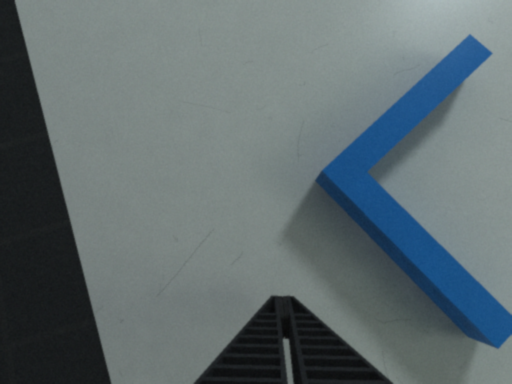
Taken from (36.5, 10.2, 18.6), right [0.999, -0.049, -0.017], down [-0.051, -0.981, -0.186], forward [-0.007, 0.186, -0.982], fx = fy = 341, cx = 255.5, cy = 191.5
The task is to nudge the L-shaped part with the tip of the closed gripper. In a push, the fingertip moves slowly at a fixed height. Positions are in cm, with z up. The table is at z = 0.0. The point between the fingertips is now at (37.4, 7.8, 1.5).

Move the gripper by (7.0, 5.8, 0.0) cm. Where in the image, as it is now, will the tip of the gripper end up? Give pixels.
(411, 180)

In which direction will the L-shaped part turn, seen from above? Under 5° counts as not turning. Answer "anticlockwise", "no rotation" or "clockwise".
no rotation
